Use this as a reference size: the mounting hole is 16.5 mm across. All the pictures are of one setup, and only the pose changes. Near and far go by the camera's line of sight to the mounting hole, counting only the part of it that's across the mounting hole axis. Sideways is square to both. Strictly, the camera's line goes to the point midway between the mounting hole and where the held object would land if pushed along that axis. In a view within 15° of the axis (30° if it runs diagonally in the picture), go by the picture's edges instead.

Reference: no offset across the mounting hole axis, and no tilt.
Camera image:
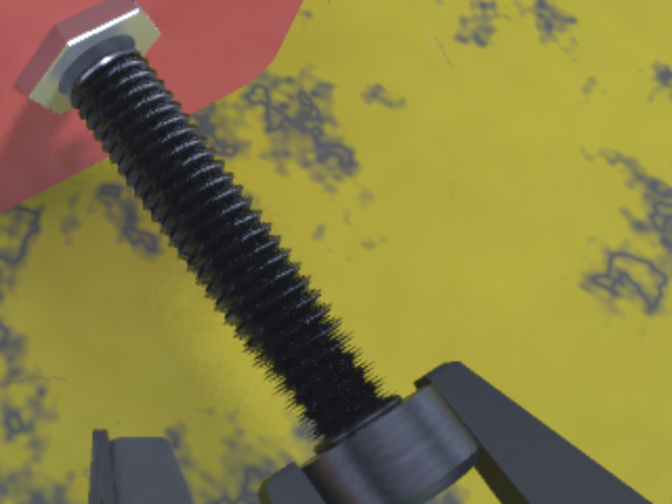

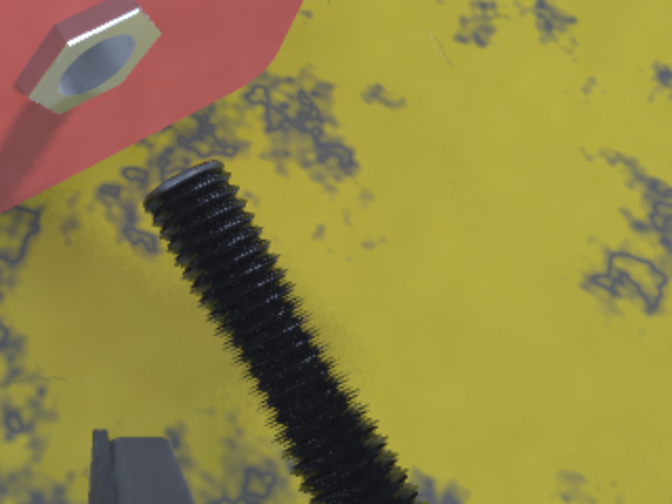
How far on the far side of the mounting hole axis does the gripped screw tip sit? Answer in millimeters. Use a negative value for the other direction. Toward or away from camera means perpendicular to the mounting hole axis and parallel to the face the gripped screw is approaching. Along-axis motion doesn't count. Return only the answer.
0.0
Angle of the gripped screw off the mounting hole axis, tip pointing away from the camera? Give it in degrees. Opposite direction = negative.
-3
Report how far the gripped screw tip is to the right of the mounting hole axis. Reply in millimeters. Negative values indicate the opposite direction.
0.0
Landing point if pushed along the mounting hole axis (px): [97, 65]

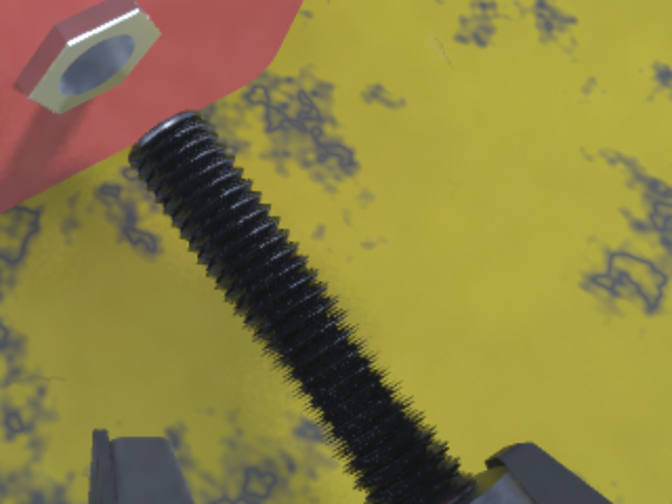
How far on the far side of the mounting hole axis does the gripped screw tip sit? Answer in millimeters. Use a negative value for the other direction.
4.1
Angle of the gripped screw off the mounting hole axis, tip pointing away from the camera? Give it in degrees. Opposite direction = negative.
-1
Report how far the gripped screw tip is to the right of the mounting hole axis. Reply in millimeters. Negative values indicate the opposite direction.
2.2
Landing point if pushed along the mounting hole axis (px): [111, 66]

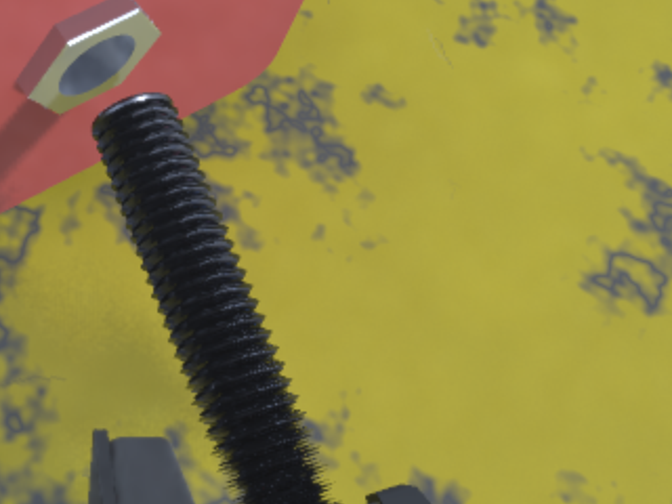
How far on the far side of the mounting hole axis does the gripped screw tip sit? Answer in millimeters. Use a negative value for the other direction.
2.4
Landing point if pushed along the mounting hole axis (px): [99, 70]

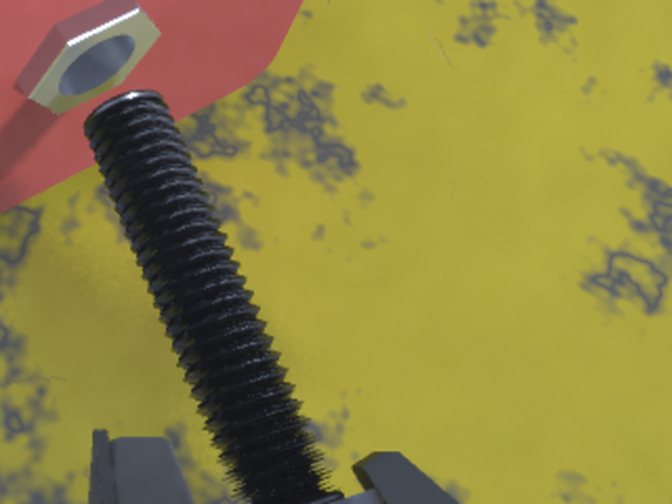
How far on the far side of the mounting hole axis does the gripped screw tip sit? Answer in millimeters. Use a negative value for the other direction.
3.2
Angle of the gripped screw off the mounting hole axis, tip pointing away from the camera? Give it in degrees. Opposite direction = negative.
6
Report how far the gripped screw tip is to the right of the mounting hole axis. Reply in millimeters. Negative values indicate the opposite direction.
-1.1
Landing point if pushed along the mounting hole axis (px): [96, 75]

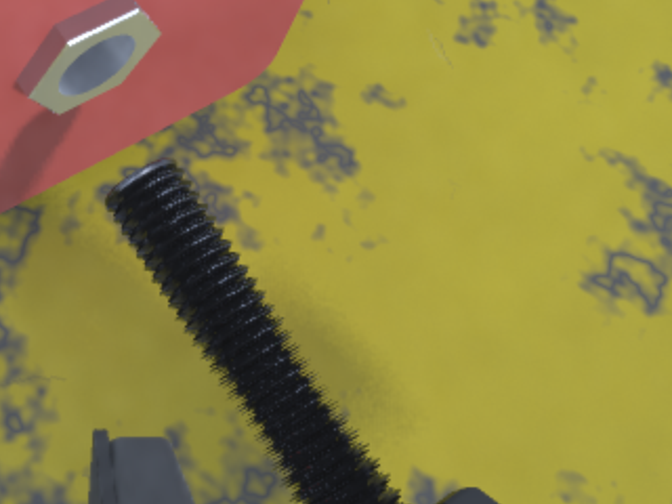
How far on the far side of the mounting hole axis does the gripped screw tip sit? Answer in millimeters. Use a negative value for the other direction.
10.5
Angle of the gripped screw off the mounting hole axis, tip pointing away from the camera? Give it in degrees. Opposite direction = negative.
-1
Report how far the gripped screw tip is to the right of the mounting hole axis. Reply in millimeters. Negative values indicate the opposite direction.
-5.9
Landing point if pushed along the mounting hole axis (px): [83, 102]

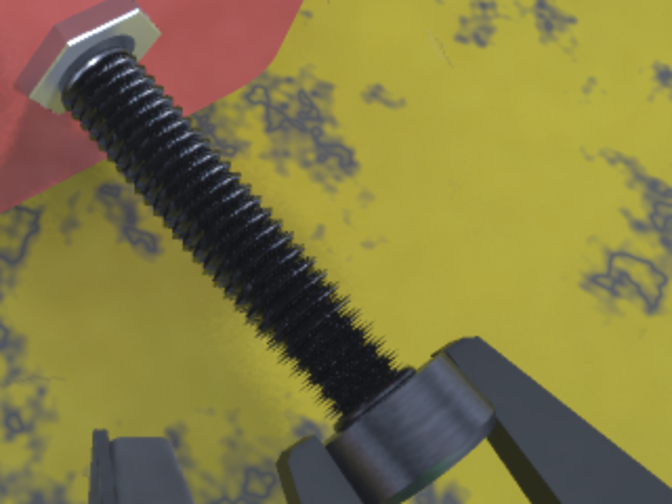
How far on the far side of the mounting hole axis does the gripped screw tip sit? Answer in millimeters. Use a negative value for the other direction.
0.7
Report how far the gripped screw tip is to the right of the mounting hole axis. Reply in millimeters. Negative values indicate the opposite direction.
-1.5
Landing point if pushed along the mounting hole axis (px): [91, 72]

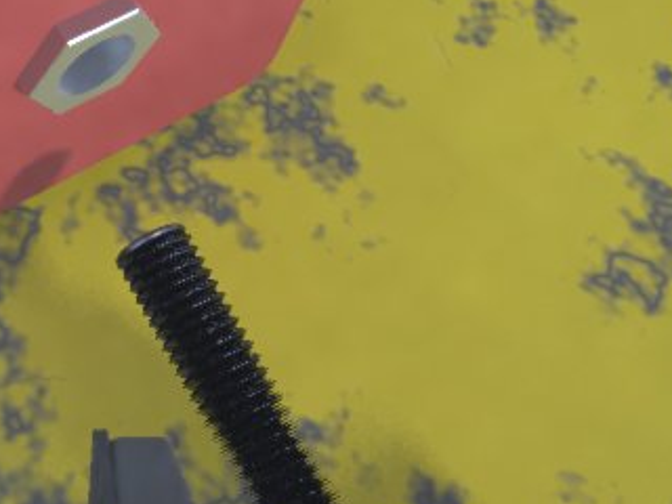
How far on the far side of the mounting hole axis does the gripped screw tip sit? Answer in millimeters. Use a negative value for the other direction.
27.2
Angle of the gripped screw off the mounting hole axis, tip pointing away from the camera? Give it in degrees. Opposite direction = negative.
2
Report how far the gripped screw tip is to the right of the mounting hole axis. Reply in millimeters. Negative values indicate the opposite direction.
-11.1
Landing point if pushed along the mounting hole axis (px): [79, 142]
